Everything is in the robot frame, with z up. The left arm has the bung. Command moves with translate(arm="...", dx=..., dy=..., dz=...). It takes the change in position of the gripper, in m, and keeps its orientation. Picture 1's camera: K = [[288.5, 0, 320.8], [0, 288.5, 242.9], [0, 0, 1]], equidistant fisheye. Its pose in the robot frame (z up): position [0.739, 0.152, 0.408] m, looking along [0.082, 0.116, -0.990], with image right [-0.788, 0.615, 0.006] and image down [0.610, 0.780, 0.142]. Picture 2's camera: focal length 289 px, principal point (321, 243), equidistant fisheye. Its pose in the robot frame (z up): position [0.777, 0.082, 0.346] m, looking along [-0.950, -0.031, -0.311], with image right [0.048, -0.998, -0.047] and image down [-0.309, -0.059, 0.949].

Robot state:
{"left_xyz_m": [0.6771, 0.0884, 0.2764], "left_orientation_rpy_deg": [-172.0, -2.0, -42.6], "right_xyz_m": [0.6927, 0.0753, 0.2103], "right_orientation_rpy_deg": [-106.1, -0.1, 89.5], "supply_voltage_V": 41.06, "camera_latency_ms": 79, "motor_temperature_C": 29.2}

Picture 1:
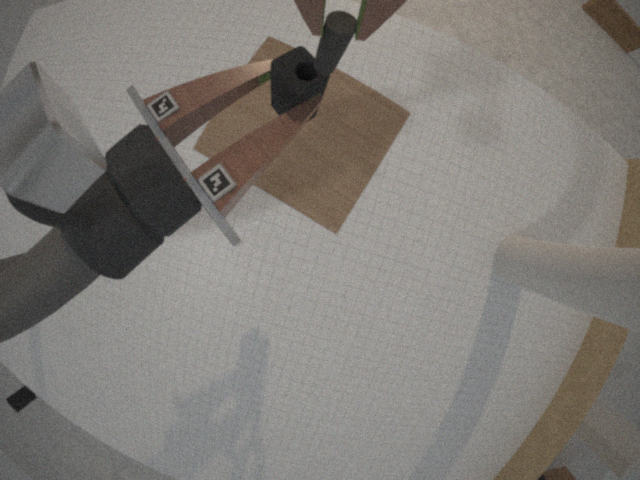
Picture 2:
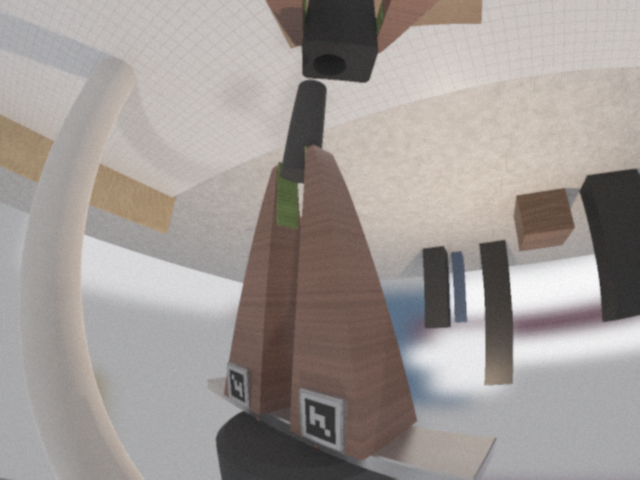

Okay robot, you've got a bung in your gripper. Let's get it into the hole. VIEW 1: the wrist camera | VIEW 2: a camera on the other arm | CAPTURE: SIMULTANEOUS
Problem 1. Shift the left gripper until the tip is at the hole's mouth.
translate(arm="left", dx=0.0089, dy=-0.0071, dz=-0.0079)

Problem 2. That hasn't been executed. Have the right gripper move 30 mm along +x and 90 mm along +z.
translate(arm="right", dx=0.0300, dy=0.0000, dz=0.0900)
